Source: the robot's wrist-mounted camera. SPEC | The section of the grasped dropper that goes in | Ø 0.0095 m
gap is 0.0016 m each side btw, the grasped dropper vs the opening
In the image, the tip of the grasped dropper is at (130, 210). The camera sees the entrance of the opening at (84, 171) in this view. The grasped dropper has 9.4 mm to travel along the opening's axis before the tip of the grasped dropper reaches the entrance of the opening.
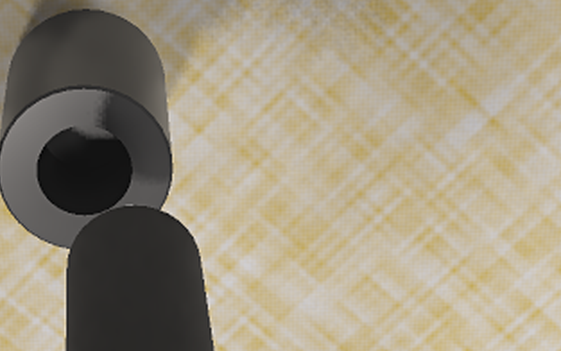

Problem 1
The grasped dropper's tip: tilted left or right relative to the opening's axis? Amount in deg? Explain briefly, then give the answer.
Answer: Tip at (130, 210)
30 mm back along its center line: (136, 312)
If it were straight, that would be at (133, 317)
The difference has a component of 3.2 px right
At about 8.8 px/mm, that's 3.2 / 8.8 = 0.4 mm
Its tail end leans asin(0.4 / 30) = 1° that way, so its tip points left
Answer: 1° left
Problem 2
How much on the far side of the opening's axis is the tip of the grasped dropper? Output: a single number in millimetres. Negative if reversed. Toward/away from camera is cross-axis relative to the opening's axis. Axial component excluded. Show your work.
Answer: Tip at (130, 210), opening at (84, 171)
Gap along the axis ≈ 9.4 mm
Pushed straight in, it lands at (129, 182)
Its miss has a component of 11.5 px away from the camera
Scale that way ≈ 7.03 px/mm
Offset = 11.5 / 7.03 = 1.6 mm
Answer: 1.6
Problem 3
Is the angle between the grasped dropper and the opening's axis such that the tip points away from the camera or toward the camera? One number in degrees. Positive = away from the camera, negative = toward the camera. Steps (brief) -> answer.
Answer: If it were straight, the grasped dropper would be seen about 24° from end-on
It's seen about 23° from end-on
Its tail end leans 24 - 23 = 1° toward the camera, so its tip points away from the camera
Answer: 1
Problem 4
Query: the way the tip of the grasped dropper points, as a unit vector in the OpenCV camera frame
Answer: [0.00, -0.50, 0.86]
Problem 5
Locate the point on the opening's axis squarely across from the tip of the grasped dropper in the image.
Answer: (83, 199)
